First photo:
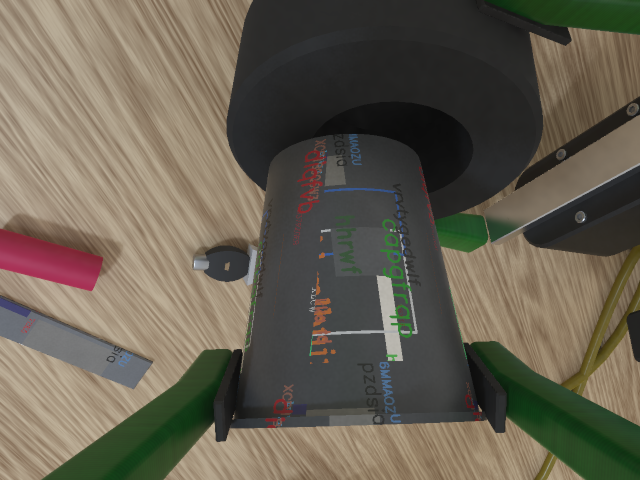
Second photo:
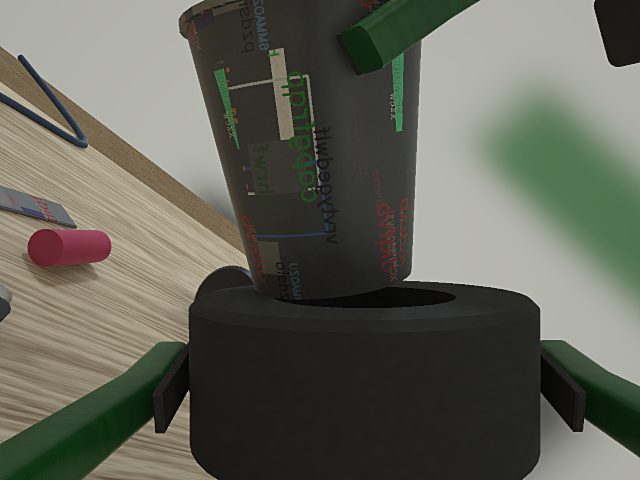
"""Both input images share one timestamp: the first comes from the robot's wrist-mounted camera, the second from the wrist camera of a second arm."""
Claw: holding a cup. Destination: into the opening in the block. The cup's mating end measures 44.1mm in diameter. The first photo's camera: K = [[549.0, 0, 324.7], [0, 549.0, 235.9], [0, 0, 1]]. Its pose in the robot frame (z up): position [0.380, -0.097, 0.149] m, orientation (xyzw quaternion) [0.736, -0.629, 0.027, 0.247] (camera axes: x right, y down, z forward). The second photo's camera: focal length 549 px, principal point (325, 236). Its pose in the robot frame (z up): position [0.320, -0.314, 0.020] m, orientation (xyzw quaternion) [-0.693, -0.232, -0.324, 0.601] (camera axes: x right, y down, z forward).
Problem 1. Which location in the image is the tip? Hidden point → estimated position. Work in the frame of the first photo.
(344, 170)

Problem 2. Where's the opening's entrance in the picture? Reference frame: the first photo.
(389, 156)

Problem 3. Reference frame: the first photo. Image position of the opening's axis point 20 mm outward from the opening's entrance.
(389, 216)

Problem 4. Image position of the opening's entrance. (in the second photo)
(363, 295)

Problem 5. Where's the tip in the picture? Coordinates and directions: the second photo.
(332, 276)

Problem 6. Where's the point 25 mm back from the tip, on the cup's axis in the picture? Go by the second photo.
(322, 188)

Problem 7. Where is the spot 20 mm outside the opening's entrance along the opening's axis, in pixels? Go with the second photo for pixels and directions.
(363, 219)

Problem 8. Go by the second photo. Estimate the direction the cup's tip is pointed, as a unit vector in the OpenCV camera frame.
[0.11, 0.98, 0.16]

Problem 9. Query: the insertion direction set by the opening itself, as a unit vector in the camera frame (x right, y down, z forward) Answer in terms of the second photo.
[0.01, 1.00, 0.01]

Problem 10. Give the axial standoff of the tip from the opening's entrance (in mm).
4.1

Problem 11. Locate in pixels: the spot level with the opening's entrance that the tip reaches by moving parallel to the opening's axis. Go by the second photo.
(332, 291)

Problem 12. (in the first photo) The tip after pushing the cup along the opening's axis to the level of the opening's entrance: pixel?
(345, 159)

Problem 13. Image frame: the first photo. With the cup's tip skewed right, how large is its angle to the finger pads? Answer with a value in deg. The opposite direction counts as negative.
0.0

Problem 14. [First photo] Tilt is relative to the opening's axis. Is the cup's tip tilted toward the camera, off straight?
Yes.

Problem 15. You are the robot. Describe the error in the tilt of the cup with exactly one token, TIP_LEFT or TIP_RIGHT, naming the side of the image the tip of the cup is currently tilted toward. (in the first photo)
TIP_LEFT

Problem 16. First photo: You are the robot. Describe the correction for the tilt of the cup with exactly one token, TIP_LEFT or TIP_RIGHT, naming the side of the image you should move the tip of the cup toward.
TIP_RIGHT

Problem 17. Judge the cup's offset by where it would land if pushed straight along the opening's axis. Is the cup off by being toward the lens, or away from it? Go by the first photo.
Away from the lens, 1.5 mm.

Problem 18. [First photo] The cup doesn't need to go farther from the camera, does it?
No, it doesn't.
